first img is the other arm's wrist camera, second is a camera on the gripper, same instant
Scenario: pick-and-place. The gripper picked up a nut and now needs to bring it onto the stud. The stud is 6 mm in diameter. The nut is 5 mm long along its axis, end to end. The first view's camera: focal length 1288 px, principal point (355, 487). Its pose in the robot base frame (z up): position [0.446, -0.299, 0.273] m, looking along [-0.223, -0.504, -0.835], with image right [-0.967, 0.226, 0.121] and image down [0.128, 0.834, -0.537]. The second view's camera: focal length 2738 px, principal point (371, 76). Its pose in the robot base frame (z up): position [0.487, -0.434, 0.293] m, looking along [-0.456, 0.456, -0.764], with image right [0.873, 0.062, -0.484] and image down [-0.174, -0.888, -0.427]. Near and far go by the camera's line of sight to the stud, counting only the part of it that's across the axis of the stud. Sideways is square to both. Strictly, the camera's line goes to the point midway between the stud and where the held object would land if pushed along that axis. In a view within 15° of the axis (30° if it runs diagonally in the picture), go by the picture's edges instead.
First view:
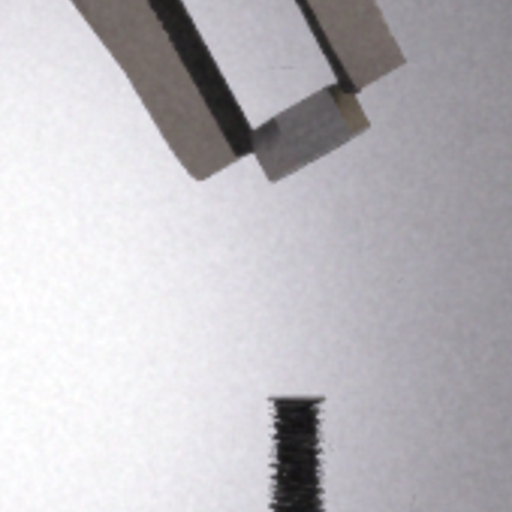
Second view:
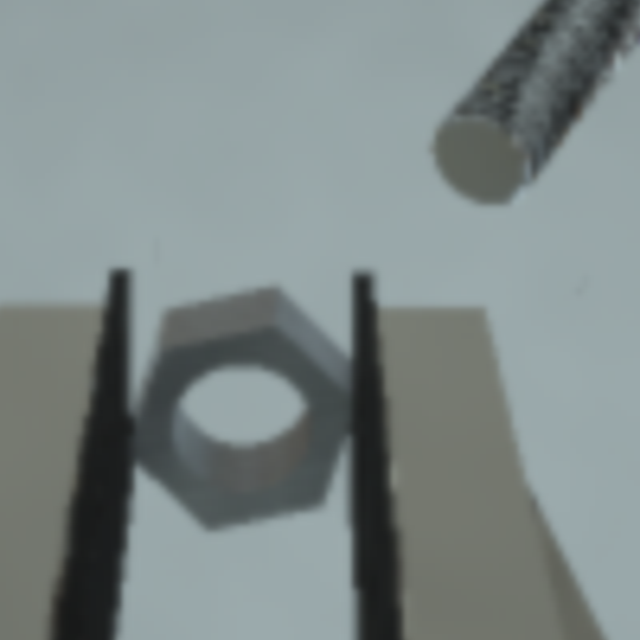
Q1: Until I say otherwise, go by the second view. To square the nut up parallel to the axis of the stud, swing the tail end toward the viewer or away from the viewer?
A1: Away
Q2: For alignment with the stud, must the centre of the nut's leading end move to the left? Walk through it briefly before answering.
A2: Leading end at (243, 384), stud at (480, 162)
Gap along the axis ≈ 22.7 mm
Pushed straight on, it lands at (436, 148)
Its miss has a component of 42.7 px to the left
Scale that way ≈ 18.3 px/mm
Offset = 42.7 / 18.3 = 2.3 mm
Answer: No
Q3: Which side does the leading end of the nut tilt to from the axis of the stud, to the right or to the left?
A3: Left
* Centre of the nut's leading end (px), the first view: (321, 156)
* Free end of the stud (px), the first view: (296, 396)
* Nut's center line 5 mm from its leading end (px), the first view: (295, 108)
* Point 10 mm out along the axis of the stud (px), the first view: (295, 291)
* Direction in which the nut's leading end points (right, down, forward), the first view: [0.48, 0.85, 0.22]
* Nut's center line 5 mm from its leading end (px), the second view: (242, 428)
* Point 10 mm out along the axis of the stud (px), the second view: (402, 260)
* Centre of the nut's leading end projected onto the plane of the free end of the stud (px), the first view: (322, 396)
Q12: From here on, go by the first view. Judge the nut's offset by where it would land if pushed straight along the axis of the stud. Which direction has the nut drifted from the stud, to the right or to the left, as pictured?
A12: It has drifted to the right.
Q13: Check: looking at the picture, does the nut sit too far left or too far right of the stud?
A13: Too far right
